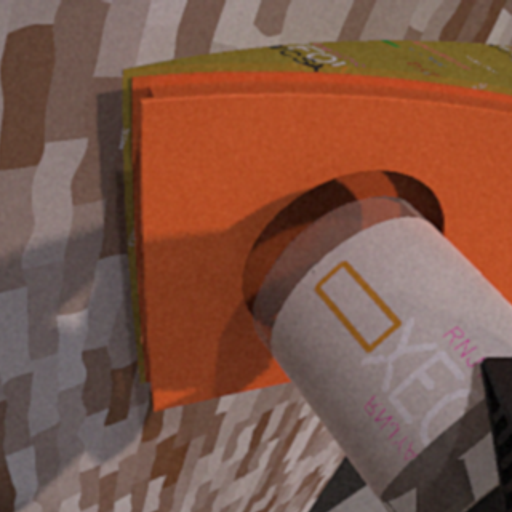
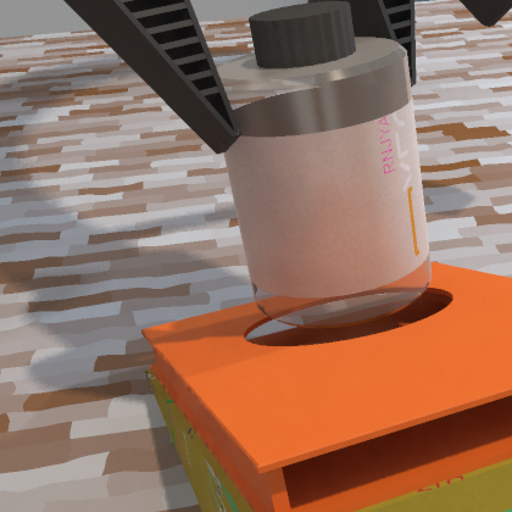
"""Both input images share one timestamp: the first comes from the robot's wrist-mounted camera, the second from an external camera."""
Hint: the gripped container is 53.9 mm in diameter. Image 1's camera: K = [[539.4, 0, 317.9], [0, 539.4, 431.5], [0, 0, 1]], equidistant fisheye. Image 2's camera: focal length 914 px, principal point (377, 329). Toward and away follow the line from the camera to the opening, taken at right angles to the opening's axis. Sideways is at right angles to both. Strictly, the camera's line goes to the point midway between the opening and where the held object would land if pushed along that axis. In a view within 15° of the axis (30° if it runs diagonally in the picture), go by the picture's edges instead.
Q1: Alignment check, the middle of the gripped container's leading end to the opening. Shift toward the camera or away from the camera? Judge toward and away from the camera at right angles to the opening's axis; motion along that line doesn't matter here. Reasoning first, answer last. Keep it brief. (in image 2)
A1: Image 2: leading end at (344, 289), opening at (348, 314)
Image 1: leading end at (336, 272), opening at (348, 262)
Let g be the gap along the axis, d the offset away from image 2's camera, and s the offset to the right in image 2
s ≈ 0.2 mm
In image 2 it looks 7.4 mm out along the axis: 0.98 g + 0.21 d = 7.4
In image 1 it looks 0.5 mm out along the axis: 0.77 g - 0.53 d - 0.37 s = 0.5
Solving: g = 5.9 mm, d = 7.5 mm
So: toward
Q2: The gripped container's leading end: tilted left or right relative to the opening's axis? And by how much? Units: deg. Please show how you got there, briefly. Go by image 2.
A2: Leading end at (344, 289)
50 mm back along its center line: (318, 127)
If it were straight, that would be at (312, 123)
The difference has a component of 4.6 px right
At about 3.52 px/mm, that's 4.6 / 3.52 = 1.3 mm
Its tail end leans asin(1.3 / 50) = 1° that way, so its leading end points left
So: left, 1°
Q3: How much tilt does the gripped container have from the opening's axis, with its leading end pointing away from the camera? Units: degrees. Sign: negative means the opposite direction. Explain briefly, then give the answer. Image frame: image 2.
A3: If it were straight, the gripped container would be seen about 79° from end-on
It's seen about 66° from end-on
Its tail end leans 79 - 66 = 13° toward the camera, so its leading end points away from the camera
So: 13
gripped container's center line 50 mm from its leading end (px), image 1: (457, 414)
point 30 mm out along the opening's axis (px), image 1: (396, 340)
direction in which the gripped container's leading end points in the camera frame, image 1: [-0.56, -0.77, 0.30]
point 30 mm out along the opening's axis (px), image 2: (329, 214)
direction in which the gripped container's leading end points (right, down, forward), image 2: [0.13, 0.88, 0.45]
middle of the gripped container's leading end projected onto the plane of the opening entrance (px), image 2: (347, 308)
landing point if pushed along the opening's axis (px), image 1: (327, 258)
